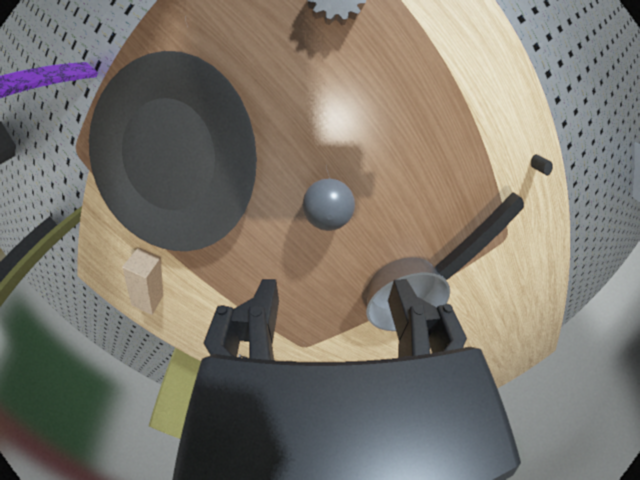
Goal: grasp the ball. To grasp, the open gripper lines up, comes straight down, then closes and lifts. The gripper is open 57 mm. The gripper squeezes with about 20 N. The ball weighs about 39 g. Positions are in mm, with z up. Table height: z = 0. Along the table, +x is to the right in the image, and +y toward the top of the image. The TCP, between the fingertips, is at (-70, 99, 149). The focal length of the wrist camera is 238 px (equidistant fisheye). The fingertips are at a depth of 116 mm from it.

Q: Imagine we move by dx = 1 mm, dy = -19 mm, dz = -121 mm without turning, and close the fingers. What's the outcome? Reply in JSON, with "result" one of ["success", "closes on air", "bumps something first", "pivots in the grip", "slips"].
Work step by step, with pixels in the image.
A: Open fingertips: (298, 212) and (357, 213)
Their height above the table: 28 mm
Way in: clear.
The fingers overlap it by 22 mm from their tips.
Width at the pads: 49 mm
Once gripped, the pads press on it about 10° from head-on.
Weight: about 39 g
Center of mass: (328, 204), 7 mm horizontally from the middle of where it's gripped
The pads can hold that.
Answer: {"result": "success"}
